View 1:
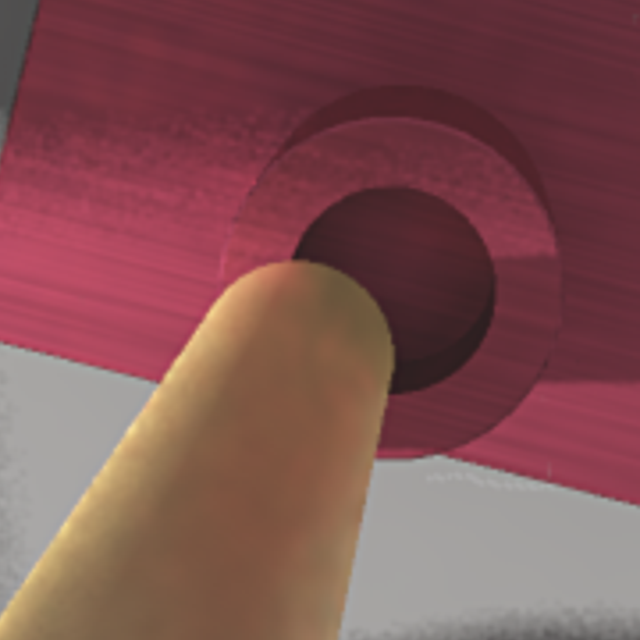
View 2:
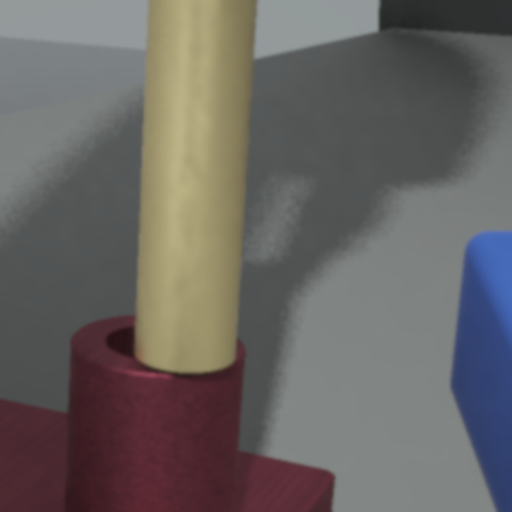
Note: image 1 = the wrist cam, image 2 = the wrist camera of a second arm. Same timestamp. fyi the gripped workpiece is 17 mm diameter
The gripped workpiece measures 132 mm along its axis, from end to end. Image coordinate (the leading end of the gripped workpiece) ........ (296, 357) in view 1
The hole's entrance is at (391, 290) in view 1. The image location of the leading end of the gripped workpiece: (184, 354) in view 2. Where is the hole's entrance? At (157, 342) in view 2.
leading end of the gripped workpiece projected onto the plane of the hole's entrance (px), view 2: (184, 362)
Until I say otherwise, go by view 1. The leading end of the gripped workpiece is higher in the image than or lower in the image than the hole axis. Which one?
lower
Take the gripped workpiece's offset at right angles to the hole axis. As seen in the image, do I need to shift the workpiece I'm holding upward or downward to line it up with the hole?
upward
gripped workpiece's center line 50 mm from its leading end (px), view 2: (199, 58)
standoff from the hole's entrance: 1.5 mm
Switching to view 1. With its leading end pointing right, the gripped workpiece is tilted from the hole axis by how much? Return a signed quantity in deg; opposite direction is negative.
0
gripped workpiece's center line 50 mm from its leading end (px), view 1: (248, 469)
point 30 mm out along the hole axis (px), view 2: (167, 175)
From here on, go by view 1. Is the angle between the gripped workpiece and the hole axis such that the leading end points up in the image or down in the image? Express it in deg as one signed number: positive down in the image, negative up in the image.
+1
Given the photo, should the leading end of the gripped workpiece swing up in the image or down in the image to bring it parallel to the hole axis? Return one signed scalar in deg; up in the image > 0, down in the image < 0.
+1
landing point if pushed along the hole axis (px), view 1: (297, 354)
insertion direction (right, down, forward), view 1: [0.00, -0.06, 1.00]
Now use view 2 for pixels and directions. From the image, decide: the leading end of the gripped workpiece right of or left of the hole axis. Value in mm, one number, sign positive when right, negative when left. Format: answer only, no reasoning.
+4.7
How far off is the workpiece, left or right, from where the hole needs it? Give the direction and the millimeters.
4.7 mm right
